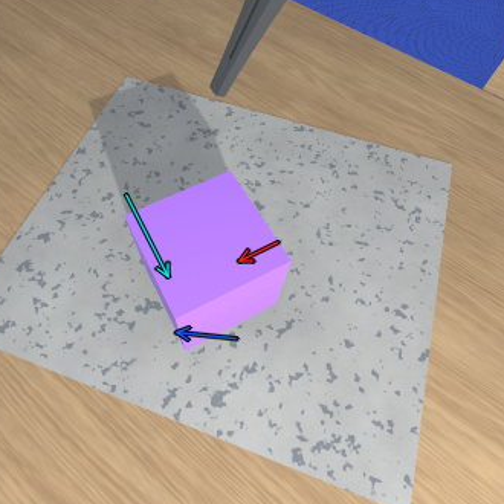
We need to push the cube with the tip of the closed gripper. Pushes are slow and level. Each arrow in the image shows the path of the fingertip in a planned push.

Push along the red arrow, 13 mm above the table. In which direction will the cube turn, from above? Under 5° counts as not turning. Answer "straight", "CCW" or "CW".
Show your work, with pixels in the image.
The push goes from (278, 242) to (239, 261).
In the image, it goes mostly left.
The center of mass is at (207, 264). Projected to the push's height, it's at (208, 276).
The push's line passes through the center of mass.
Pushing left, through the center of mass, slides it with almost no turn.
Answer: straight
